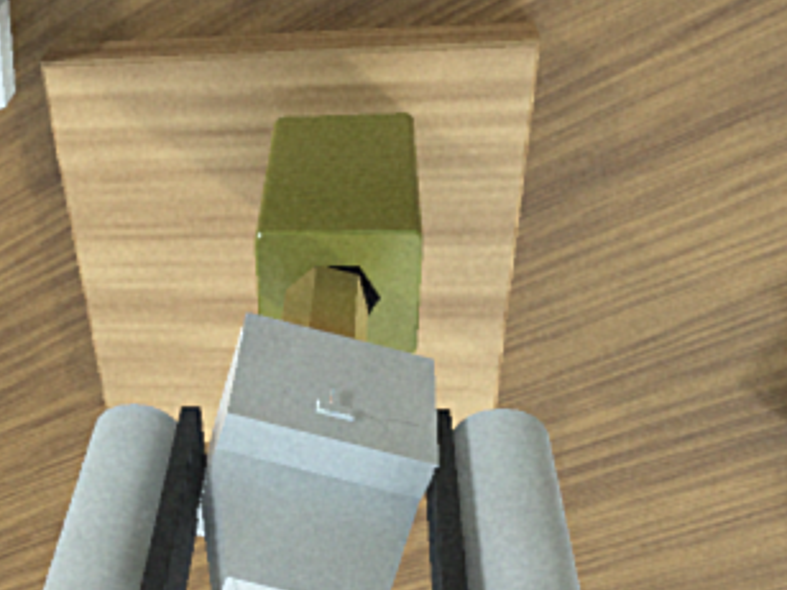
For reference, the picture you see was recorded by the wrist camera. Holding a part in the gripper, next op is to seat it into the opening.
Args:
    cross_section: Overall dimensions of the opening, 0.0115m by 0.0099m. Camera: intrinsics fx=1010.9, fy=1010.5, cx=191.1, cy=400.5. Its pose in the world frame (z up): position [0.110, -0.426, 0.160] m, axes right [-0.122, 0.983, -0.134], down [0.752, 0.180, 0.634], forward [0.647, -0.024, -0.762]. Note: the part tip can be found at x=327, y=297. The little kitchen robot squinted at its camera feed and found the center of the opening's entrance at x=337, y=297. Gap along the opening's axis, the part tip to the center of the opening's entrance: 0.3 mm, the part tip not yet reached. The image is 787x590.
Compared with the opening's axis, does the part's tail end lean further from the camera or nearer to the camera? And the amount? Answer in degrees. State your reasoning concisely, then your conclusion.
If it were straight, the part would be seen about 34° from end-on
It's seen about 35° from end-on
Its tail end leans 35 - 34 = 1° further from the camera, so its tip points nearer to the camera
Final answer: Further, 1 deg
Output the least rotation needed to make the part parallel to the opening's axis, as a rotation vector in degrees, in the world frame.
[-1, -2, 0]
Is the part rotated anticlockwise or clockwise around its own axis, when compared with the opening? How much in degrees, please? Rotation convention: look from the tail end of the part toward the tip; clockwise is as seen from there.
Clockwise, 17 deg
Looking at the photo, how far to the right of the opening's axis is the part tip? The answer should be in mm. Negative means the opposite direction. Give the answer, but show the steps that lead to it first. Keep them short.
Tip at x=327, y=297, opening at x=337, y=297
Gap along the axis ≈ 0.3 mm
Pushed straight in, it lands at x=327, y=296
Its miss has a component of 10.6 px to the left
Scale that way ≈ 7.53 px/mm
Offset = 10.6 / 7.53 = 1.4 mm
Final answer: -1.4
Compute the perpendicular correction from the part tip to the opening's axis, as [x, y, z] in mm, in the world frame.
[0.0, 1.4, 0.0]
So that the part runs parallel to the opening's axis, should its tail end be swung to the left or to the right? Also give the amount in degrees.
Right, 1 deg
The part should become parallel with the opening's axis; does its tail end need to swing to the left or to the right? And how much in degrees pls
Right, 1 deg
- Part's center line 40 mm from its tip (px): x=305, y=518
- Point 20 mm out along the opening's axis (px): x=333, y=391
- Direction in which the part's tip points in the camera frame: [0.15, -0.65, 0.74]
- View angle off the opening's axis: 34 deg
